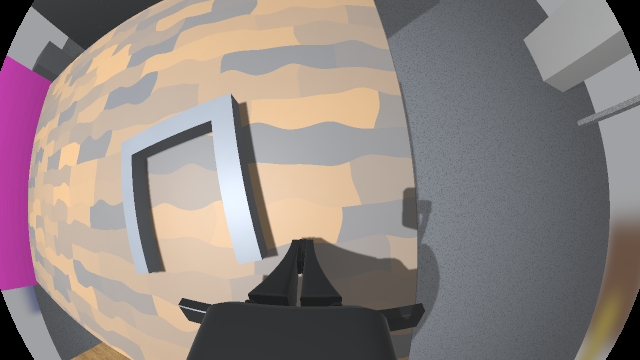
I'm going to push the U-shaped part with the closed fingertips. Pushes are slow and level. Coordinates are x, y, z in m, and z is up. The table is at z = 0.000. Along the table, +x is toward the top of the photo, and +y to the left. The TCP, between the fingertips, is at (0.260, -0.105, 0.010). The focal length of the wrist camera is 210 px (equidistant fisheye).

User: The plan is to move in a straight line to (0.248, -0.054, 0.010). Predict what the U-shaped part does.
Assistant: It slides, and turns clockwise by about 15° (seen from above).

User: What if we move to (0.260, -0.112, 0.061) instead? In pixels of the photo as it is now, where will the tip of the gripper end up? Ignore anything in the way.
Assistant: (312, 267)

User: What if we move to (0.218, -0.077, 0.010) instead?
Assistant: (266, 297)
